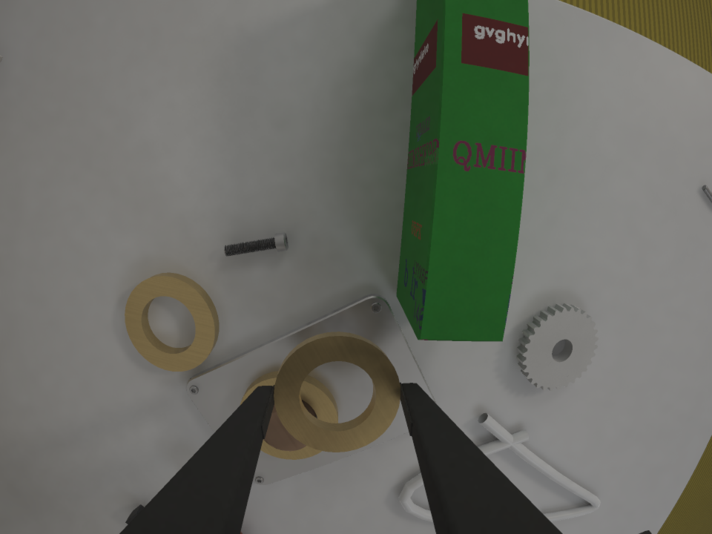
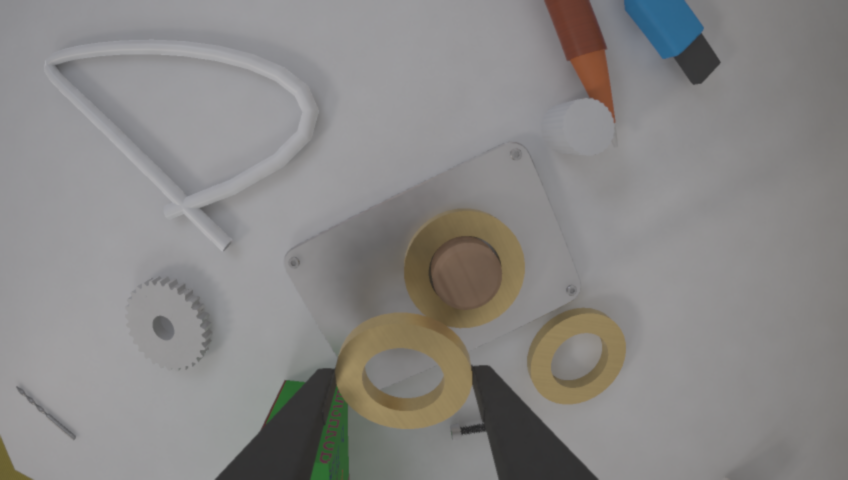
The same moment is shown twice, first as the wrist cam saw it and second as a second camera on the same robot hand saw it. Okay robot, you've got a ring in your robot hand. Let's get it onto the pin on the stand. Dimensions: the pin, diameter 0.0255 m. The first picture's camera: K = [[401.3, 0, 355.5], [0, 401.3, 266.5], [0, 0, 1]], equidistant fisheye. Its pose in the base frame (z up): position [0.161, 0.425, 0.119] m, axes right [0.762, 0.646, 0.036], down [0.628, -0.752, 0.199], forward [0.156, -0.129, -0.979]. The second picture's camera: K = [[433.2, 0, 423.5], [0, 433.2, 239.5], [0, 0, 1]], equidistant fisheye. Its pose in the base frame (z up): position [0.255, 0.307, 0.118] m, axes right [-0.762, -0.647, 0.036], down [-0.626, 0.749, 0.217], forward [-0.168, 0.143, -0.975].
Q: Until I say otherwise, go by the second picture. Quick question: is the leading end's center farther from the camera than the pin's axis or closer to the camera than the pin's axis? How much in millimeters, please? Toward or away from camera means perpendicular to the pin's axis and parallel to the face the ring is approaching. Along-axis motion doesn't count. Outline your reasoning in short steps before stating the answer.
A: The second picture: leading end at (404, 368), pin at (468, 278)
The first picture: leading end at (336, 390), pin at (285, 431)
Let g be the gap along the axis, d the offset away from the second picture's camera, and s the offset to the right in the second picture
s ≈ -27.4 mm
In the second picture it looks 19.9 mm out along the axis: 0.33 g + 0.91 d + 0.25 s = 19.9
In the first picture it looks -19.3 mm out along the axis: 0.59 g - 0.75 d + 0.31 s = -19.3
Solving: g = 13.0 mm, d = 24.7 mm
Answer: 24.7 mm farther

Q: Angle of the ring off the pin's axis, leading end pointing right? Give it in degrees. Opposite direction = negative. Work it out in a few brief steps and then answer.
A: Leading end at (404, 368)
10 mm back along its center line: (402, 386)
If it were straight, that would be at (404, 383)
The difference has a component of 2.7 px left
At about 3.03 px/mm, that's 2.7 / 3.03 = 0.9 mm
Its tail end leans asin(0.9 / 10) = 5° that way, so its leading end points right
Answer: +5

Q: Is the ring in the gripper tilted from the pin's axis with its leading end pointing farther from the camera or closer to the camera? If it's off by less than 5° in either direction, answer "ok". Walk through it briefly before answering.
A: If it were straight, the ring would be seen about 30° from end-on
It's seen about 38° from end-on
Its tail end leans 38 - 30 = 8° farther from the camera, so its leading end points closer to the camera
Answer: Closer
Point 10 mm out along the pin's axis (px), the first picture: (282, 444)
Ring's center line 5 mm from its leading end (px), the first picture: (337, 395)
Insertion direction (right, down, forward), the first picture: [-0.04, -0.20, 0.98]
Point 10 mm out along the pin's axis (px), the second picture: (472, 287)
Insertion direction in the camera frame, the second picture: [-0.04, -0.22, 0.98]
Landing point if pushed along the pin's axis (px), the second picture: (404, 351)
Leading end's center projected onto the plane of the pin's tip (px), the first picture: (336, 375)

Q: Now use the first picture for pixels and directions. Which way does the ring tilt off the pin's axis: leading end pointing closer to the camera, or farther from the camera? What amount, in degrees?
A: 9° farther
